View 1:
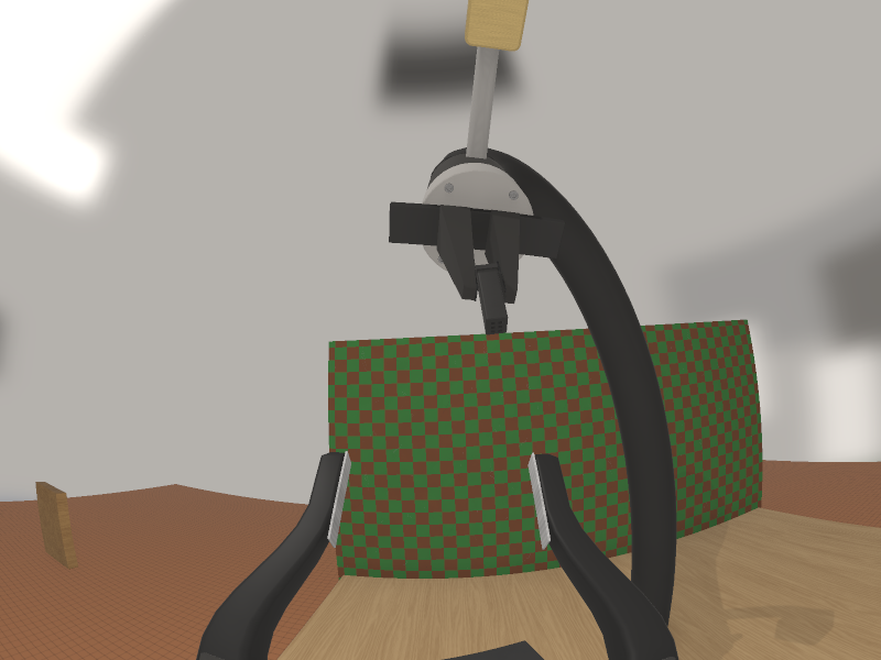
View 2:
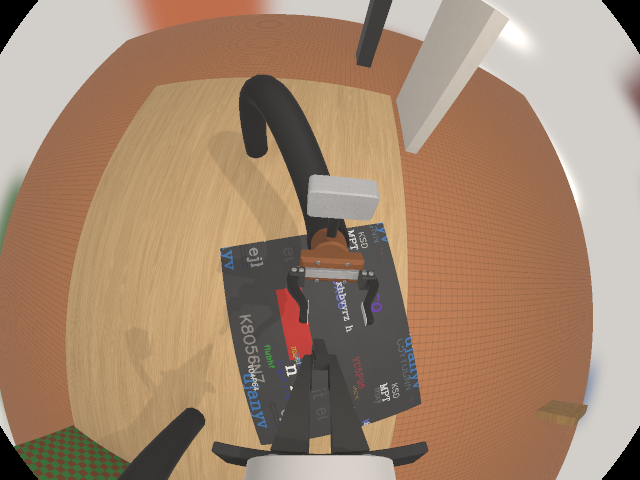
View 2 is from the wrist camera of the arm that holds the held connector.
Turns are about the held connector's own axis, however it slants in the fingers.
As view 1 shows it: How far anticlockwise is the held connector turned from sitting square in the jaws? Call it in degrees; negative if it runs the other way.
9.9
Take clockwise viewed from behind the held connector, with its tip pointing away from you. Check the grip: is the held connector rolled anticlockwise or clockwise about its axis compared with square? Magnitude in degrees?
Clockwise, 9.9°
